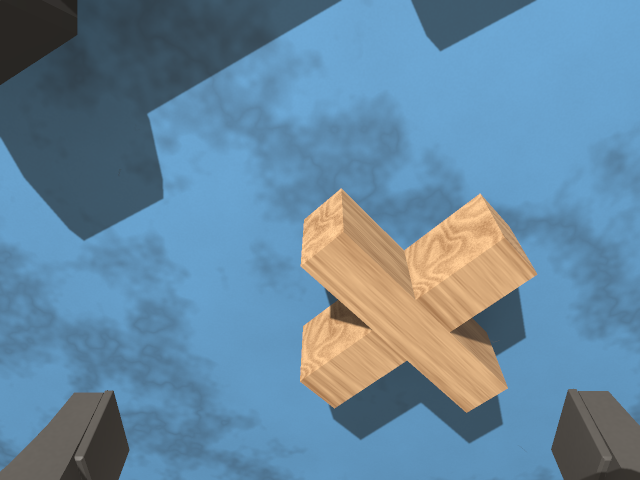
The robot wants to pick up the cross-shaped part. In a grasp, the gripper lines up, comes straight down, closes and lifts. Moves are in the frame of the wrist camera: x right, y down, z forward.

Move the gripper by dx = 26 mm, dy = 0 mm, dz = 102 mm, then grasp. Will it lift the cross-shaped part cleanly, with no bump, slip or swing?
Yes.
